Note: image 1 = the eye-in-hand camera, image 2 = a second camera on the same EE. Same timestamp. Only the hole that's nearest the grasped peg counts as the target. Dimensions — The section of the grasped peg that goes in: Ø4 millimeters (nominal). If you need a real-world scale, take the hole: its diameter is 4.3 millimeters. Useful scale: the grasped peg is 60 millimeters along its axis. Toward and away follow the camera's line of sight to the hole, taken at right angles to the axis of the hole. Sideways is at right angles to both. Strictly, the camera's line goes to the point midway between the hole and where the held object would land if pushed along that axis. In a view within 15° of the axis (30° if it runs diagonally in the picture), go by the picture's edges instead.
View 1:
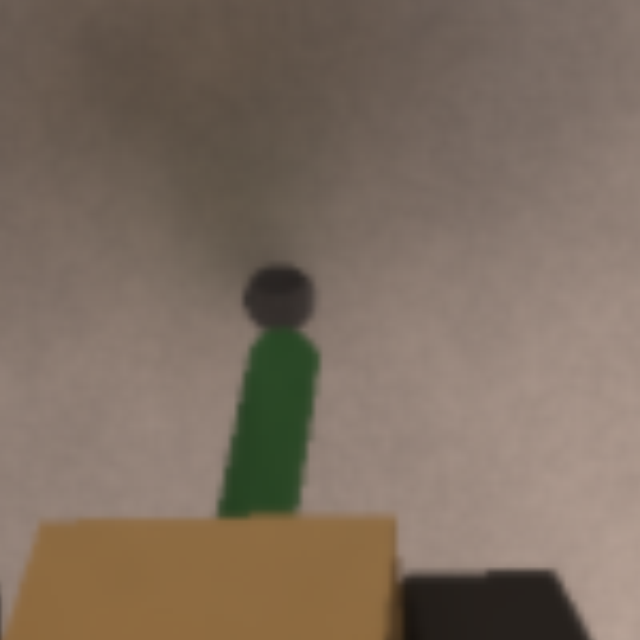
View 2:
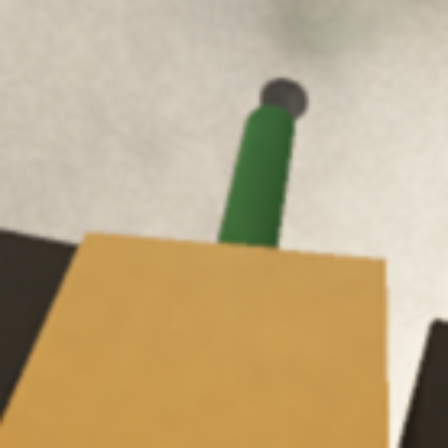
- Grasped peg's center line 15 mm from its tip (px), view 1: [261, 487]
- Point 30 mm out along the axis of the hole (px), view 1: [301, 506]
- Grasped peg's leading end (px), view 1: [283, 360]
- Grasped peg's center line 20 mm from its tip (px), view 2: [245, 255]
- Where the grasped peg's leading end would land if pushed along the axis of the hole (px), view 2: [286, 89]
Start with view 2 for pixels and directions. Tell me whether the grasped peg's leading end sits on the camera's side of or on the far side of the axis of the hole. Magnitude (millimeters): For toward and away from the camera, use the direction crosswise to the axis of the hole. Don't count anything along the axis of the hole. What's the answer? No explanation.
1 mm to the camera's side
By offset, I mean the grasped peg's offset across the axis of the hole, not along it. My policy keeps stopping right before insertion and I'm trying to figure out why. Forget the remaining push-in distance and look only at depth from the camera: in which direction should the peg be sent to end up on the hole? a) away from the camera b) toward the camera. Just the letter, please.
a
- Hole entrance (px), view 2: [283, 100]
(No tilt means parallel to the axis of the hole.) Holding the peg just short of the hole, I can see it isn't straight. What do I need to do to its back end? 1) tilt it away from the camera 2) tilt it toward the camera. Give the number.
1
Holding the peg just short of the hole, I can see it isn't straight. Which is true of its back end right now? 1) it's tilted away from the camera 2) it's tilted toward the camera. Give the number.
2
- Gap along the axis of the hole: 7 mm
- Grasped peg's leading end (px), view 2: [269, 128]
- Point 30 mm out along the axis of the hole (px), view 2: [192, 312]
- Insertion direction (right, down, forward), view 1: [0.02, -0.30, 0.95]
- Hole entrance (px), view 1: [280, 299]
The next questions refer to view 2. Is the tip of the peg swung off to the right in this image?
No.
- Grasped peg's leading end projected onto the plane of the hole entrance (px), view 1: [279, 317]
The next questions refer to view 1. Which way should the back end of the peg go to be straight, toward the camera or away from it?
Toward the camera, by 4°.
